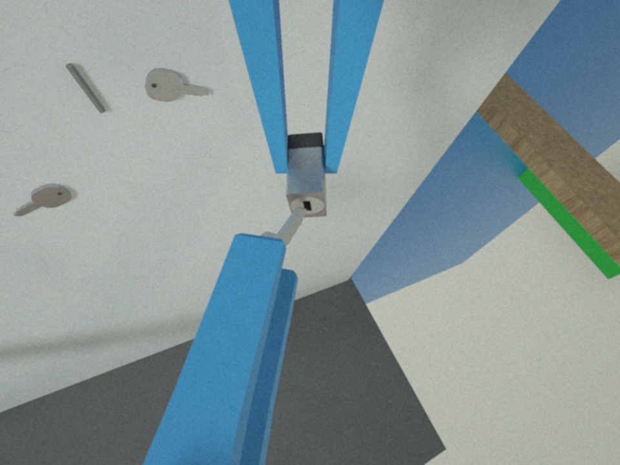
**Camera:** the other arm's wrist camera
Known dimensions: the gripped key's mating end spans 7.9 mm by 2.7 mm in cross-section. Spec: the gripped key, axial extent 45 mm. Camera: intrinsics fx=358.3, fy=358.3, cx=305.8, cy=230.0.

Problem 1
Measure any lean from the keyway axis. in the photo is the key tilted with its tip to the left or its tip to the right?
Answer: right

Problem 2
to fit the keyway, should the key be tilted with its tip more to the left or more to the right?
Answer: left

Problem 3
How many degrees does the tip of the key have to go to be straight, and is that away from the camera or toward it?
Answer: 16°, toward the camera

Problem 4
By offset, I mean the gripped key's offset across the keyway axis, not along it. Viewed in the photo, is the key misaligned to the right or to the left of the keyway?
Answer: Left

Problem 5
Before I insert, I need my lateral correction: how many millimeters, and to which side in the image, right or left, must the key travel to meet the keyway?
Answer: 1.6 mm, right

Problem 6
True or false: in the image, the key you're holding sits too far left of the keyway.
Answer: True
